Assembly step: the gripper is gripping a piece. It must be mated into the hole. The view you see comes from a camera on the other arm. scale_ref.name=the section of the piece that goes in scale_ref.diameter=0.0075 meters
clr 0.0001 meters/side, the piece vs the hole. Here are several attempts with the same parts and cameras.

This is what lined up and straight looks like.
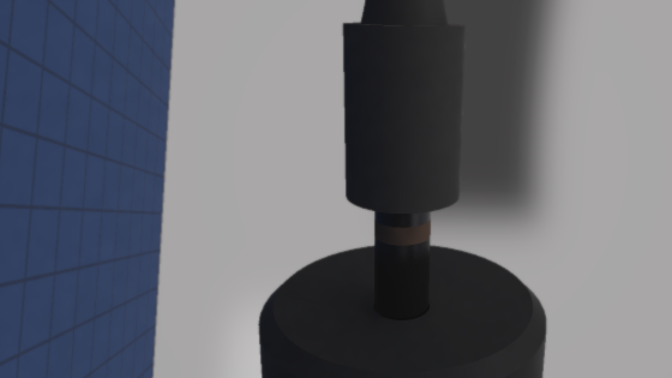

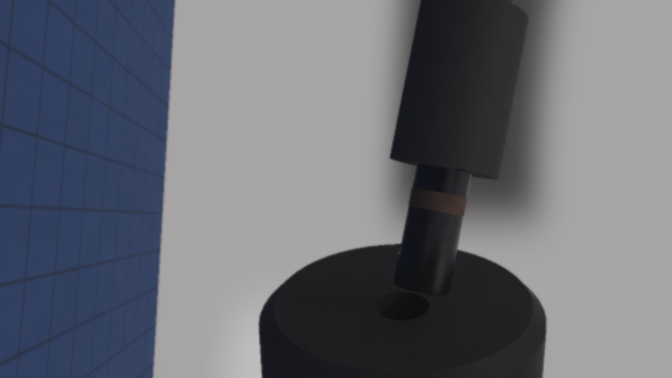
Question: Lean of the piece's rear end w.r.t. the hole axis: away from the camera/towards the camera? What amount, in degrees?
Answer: 18° away
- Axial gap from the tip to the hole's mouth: 4.2 mm

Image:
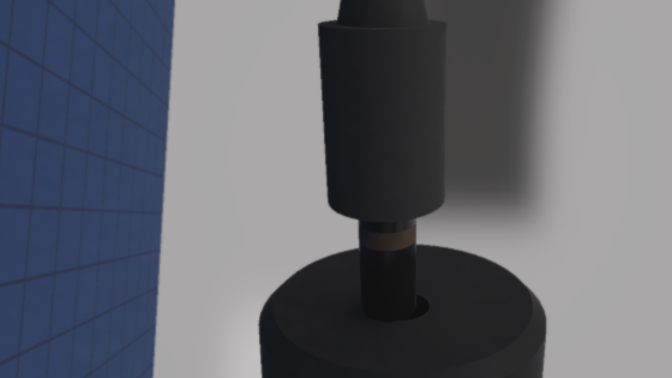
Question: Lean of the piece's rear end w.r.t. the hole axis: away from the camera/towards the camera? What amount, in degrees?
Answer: 4° towards
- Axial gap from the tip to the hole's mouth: 0.4 mm

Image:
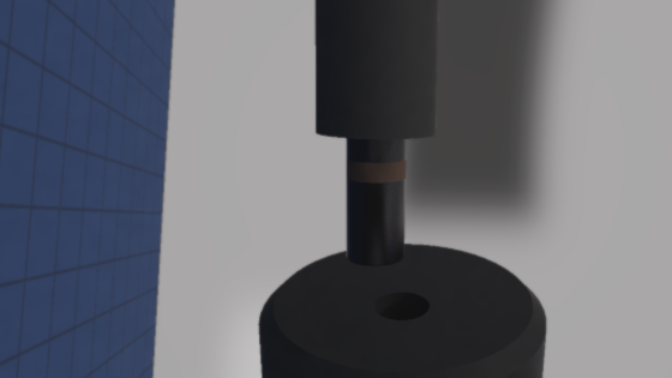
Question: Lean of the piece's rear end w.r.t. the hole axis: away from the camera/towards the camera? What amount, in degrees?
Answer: 7° away
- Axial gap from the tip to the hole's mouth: 8.7 mm

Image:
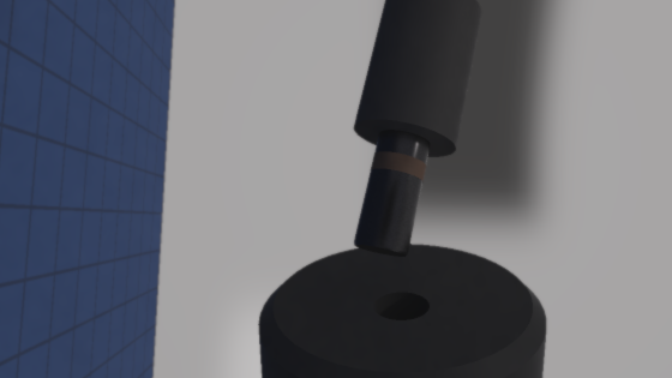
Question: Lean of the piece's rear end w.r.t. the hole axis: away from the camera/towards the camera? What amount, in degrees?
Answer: 30° away
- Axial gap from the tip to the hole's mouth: 8.2 mm

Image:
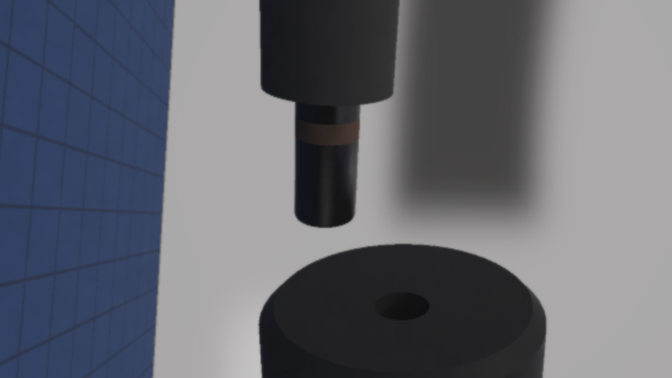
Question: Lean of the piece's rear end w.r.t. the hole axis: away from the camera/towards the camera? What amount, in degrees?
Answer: 6° towards
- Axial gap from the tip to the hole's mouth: 14.9 mm

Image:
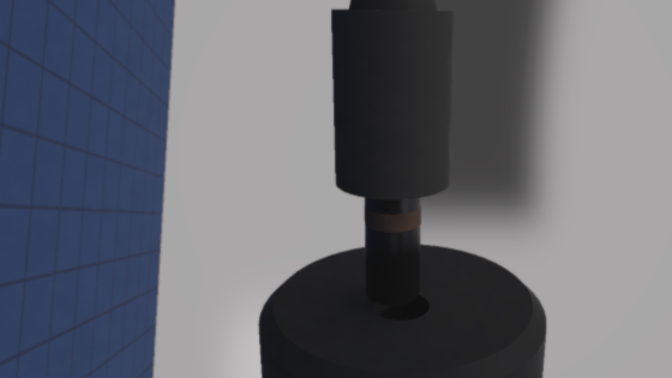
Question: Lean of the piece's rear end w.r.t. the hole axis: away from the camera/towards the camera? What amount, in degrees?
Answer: 0°
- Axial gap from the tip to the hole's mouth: 1.8 mm

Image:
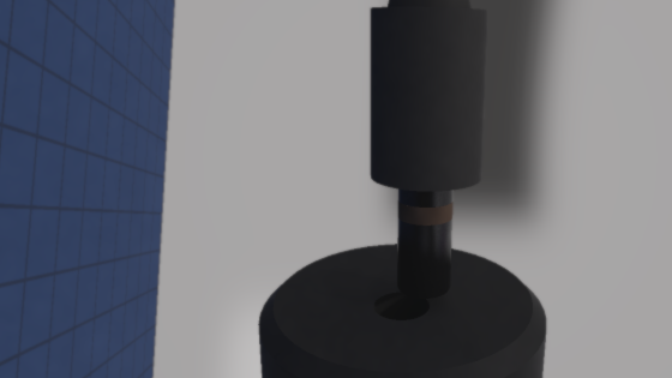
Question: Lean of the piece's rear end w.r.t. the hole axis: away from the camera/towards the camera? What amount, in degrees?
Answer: 2° away
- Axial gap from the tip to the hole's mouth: 2.0 mm
